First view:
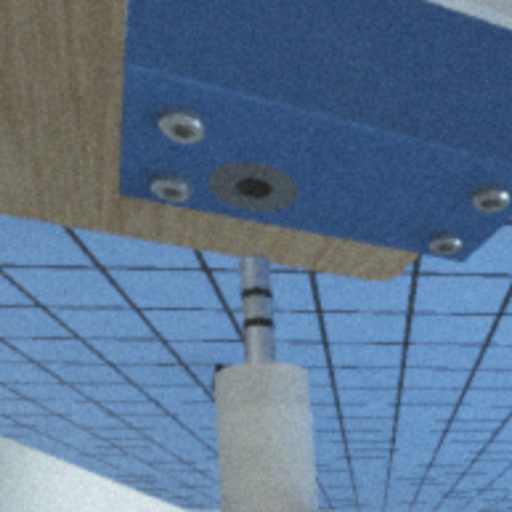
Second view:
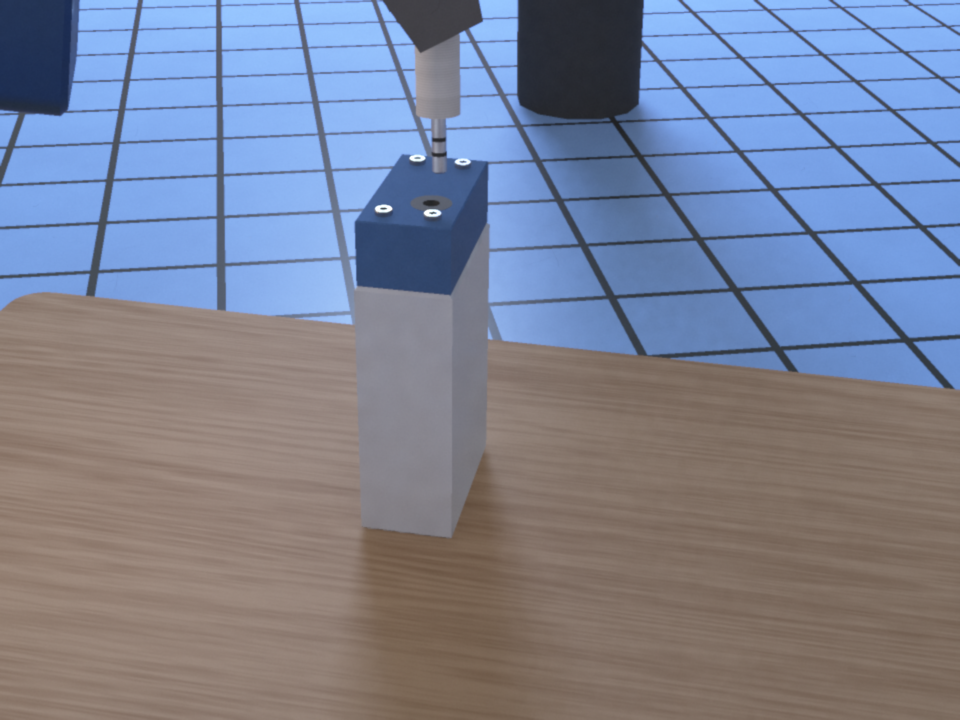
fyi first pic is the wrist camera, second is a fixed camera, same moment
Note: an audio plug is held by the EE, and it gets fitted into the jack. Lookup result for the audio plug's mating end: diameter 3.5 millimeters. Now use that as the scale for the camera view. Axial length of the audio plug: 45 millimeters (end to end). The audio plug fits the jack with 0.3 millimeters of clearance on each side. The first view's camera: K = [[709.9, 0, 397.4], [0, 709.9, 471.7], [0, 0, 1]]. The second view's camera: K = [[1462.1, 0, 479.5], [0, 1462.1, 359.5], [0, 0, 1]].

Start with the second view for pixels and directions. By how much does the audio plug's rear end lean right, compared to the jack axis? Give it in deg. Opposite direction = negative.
-1

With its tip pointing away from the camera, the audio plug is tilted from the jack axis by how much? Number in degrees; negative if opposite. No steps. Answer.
-5

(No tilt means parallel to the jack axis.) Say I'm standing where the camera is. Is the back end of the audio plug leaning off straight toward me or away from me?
Away

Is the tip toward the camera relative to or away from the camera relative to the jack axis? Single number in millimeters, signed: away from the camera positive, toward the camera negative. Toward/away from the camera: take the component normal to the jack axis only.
0
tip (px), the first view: (254, 258)
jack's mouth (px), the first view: (253, 188)
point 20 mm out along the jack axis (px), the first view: (246, 358)
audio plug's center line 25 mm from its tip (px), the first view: (268, 474)
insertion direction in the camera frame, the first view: [0.00, -0.99, 0.16]
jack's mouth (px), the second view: (431, 203)
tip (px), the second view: (439, 172)
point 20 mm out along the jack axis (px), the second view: (431, 122)
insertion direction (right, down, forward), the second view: [-0.01, 0.88, 0.48]
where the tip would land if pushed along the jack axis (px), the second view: (439, 202)
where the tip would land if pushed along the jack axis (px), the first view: (256, 197)
